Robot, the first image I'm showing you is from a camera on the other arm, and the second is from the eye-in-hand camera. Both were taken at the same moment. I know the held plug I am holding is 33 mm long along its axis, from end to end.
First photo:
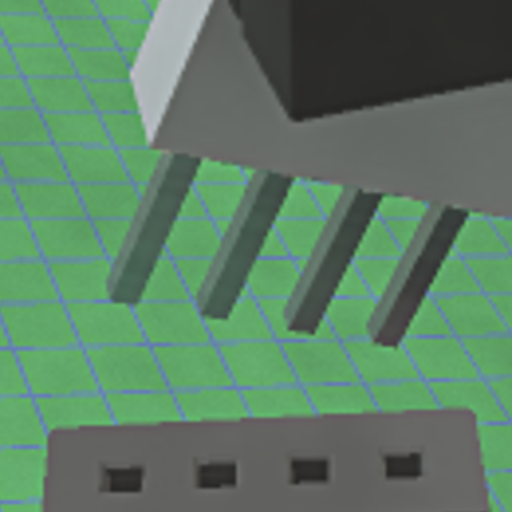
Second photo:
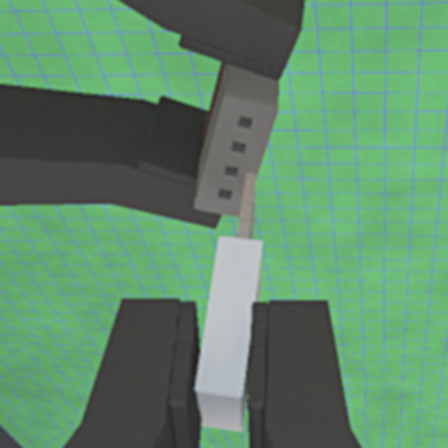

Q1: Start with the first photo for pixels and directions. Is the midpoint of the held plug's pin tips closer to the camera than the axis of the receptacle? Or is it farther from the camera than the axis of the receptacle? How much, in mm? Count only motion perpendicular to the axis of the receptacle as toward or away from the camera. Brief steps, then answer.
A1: The first photo: leading end at (254, 316), receptacle at (264, 469)
The second photo: leading end at (251, 197), receptacle at (234, 160)
Let g be the gap along the axis, d the offset away from the first photo's camera, and s the offset to the right in the first photo
s ≈ 0.0 mm
In the first photo it looks 8.1 mm out along the axis: 0.75 g + 0.66 d = 8.1
In the second photo it looks 3.0 mm across the axis (right is positive): 0.99 d - 0.15 s = 3.0
Solving: g = 8.1 mm, d = 3.0 mm
Answer: 3.0 mm farther
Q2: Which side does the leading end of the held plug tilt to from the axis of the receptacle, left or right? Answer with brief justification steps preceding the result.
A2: Leading end at (254, 316)
10 mm back along its center line: (325, 170)
If it were straight, that would be at (246, 160)
The difference has a component of 78.5 px right
At about 19.63 px/mm, that's 78.5 / 19.63 = 4.0 mm
Its rear end leans asin(4.0 / 10) = 24° that way, so its leading end points left
Answer: Left
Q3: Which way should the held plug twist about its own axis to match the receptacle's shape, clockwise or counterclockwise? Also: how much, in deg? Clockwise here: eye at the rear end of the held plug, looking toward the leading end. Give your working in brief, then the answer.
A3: Across its leading end, its midline runs from (107, 292) to (393, 338)
Matched to the receptacle, that would run from (105, 272) to (398, 358)
So it's rolled about 11° counterclockwise
Answer: 11° clockwise
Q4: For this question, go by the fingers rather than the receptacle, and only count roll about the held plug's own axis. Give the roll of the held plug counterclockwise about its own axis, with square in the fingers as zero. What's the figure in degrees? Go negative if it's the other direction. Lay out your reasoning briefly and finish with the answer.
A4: Across its leading end, its midline runs from (107, 292) to (393, 338)
Square in the fingers, that would run from (108, 296) to (392, 335)
So it's rolled about 2° clockwise
Answer: -2
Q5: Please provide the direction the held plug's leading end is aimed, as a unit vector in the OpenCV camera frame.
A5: [-0.38, 0.77, 0.51]
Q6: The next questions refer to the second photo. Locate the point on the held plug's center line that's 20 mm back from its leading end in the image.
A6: (233, 323)
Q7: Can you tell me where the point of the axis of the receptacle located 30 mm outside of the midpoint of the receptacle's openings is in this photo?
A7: (223, 301)
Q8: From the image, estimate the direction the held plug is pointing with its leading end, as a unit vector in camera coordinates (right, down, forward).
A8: [0.13, -0.88, 0.46]
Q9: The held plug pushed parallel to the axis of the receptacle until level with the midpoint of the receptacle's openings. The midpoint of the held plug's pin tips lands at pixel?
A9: (253, 163)
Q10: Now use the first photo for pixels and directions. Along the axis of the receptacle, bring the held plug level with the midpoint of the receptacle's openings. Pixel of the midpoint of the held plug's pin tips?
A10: (261, 432)
